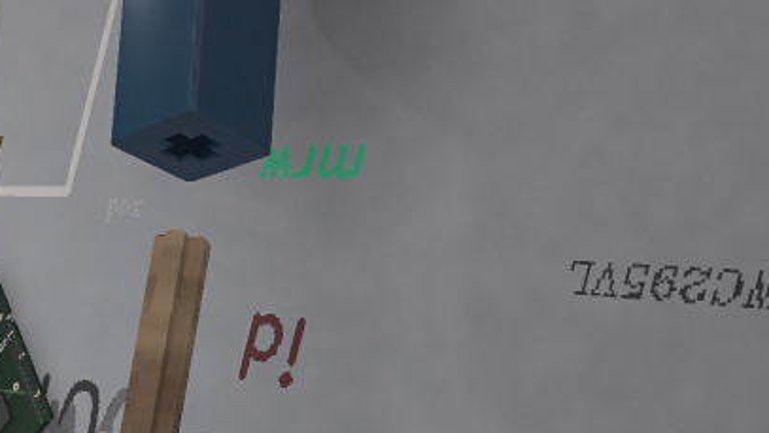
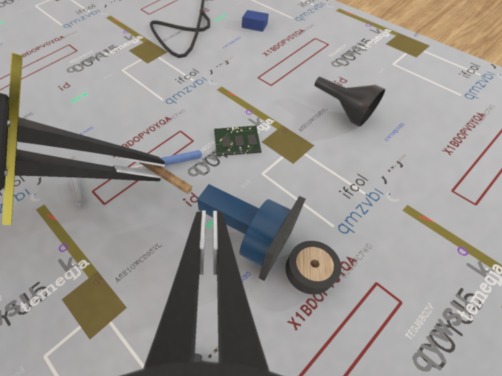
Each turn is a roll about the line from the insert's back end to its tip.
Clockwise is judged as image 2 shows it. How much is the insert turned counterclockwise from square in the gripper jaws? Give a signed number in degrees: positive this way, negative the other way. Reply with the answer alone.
-19
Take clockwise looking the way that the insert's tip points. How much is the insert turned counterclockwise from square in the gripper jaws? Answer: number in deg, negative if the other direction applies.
19
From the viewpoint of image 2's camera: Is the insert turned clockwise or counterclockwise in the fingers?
Clockwise
